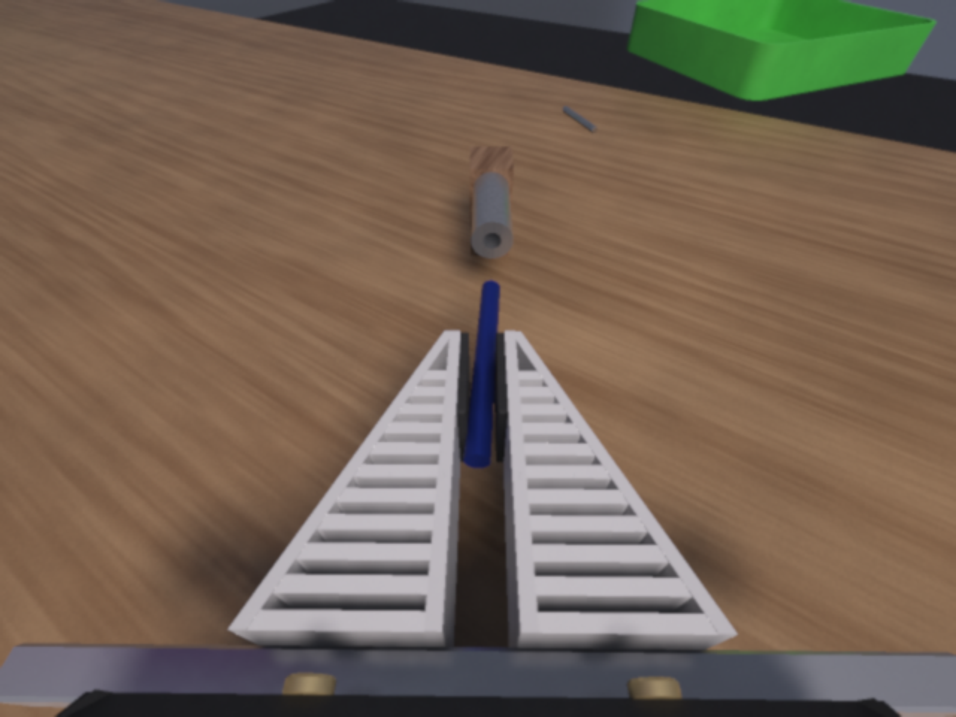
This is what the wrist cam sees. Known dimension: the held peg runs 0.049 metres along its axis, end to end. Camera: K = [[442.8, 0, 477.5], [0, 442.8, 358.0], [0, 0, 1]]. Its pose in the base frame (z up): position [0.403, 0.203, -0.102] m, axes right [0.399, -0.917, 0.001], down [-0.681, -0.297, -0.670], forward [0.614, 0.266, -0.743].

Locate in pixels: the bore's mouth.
[492, 240]

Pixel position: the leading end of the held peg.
[491, 288]

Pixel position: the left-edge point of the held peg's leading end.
[481, 287]

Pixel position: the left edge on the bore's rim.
[483, 241]

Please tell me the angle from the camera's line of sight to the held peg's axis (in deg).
38°

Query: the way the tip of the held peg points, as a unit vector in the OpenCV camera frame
[0.07, -0.73, 0.68]

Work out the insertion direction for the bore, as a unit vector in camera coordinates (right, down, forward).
[0.01, -0.74, 0.67]

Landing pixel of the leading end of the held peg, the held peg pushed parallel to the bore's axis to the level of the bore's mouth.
[490, 233]

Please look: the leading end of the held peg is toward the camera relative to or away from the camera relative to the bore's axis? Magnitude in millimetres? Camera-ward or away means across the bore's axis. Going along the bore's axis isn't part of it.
Toward, 2.6 mm

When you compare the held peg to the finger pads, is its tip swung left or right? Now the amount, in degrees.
Right, 3°

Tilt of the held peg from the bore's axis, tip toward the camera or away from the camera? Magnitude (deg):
Away, 1°

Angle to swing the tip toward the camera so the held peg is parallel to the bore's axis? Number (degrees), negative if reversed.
1

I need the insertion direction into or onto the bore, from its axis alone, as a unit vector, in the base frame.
[0.92, 0.39, 0.00]

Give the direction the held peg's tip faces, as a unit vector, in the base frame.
[0.94, 0.33, -0.02]

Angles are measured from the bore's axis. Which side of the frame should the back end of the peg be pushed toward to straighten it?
Right

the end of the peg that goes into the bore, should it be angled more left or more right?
left

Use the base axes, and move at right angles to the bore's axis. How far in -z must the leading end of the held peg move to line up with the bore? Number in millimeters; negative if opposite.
2.5

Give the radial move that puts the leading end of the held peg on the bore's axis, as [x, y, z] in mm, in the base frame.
[0.3, -0.6, -2.5]
